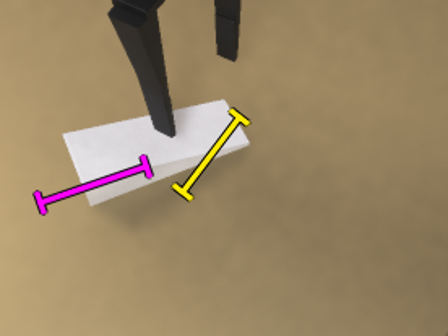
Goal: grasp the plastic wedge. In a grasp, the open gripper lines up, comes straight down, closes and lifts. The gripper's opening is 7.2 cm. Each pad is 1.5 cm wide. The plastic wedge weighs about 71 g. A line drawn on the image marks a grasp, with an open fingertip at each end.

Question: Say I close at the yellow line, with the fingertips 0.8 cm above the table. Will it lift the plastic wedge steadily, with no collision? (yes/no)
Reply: no
